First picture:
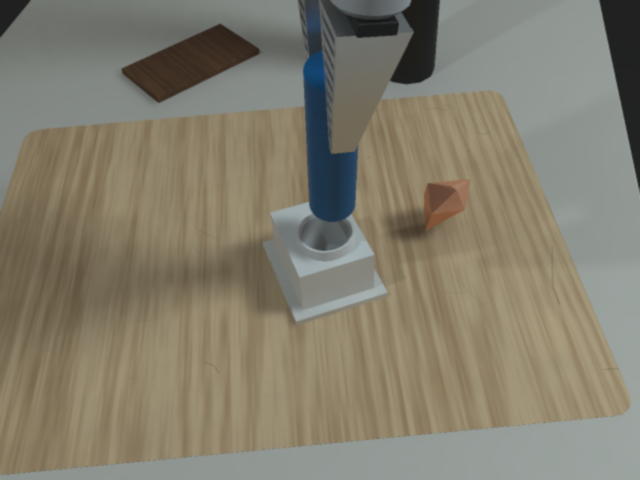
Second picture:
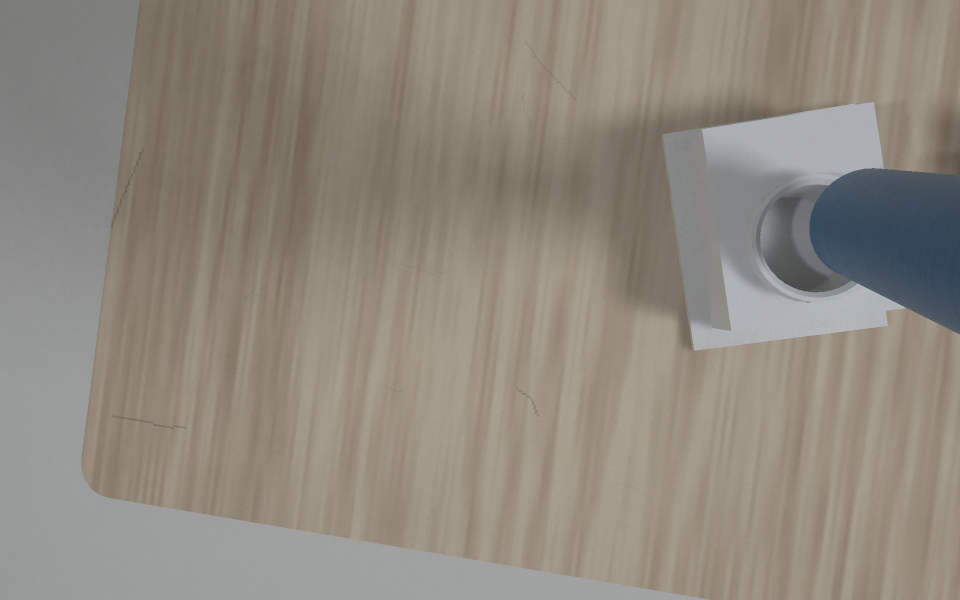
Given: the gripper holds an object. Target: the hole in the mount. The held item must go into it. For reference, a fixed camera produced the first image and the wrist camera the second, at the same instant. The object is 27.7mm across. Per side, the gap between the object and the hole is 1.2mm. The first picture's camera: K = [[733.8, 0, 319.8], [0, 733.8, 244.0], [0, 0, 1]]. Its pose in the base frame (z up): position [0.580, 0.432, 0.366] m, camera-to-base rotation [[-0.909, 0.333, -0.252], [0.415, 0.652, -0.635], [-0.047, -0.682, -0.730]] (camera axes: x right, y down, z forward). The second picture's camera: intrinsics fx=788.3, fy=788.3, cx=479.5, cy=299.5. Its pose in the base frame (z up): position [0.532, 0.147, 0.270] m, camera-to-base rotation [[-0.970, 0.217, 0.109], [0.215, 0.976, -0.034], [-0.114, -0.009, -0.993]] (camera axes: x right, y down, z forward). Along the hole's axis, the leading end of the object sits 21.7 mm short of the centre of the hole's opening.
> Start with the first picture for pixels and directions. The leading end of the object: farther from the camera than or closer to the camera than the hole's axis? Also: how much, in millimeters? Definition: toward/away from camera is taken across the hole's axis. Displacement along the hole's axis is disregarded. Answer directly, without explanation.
farther, 2.2 mm

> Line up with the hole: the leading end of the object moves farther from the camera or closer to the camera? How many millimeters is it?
closer, 2.2 mm

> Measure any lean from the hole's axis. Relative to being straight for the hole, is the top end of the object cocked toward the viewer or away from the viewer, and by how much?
Toward the viewer, 12°

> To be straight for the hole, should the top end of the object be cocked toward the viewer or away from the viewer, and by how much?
Away from the viewer, 12°

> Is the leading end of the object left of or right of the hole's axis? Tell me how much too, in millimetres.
right, 5.0 mm

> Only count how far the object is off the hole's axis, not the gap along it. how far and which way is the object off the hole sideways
5.0 mm right
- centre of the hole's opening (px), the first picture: [325, 231]
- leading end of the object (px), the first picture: [332, 202]
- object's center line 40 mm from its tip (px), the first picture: [332, 160]
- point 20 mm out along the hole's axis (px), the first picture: [324, 207]
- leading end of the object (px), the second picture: [867, 224]
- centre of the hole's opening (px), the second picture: [817, 237]
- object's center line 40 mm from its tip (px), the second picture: [939, 244]
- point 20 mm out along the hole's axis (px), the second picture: [842, 230]
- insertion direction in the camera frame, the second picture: [0.11, 0.01, 0.99]
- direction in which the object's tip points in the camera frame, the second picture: [0.12, -0.19, 0.97]
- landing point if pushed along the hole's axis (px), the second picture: [837, 232]
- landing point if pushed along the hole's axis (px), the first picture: [333, 228]
